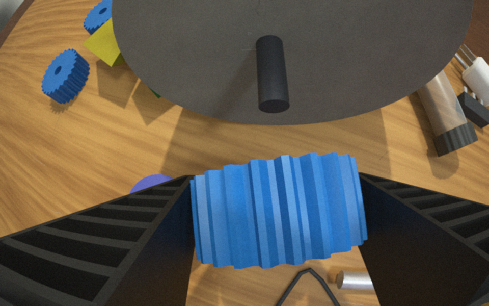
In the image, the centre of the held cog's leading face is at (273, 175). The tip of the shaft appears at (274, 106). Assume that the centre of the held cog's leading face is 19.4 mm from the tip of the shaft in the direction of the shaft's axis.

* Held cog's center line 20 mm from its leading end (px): (281, 239)
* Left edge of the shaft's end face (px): (258, 107)
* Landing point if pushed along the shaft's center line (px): (270, 118)
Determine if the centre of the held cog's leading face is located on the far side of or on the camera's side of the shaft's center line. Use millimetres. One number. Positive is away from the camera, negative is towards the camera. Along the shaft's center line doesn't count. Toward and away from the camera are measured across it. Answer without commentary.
8.8
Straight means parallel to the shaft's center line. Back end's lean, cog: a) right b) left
a
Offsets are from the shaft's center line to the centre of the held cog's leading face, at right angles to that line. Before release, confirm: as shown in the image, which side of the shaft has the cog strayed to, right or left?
Left
